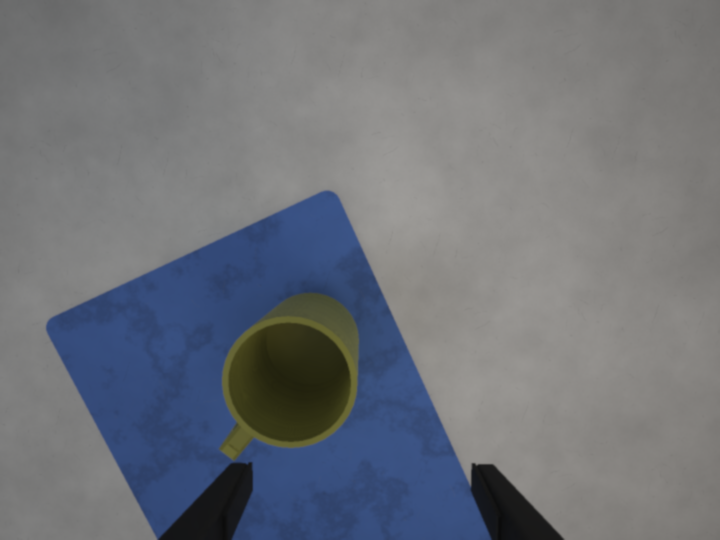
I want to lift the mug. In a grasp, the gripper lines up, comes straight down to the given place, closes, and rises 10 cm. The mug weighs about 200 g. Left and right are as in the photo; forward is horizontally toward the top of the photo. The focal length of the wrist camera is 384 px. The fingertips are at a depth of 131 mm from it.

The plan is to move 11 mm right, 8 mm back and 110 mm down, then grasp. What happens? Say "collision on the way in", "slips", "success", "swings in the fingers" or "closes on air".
success

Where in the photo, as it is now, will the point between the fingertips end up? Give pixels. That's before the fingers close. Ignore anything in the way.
(380, 380)
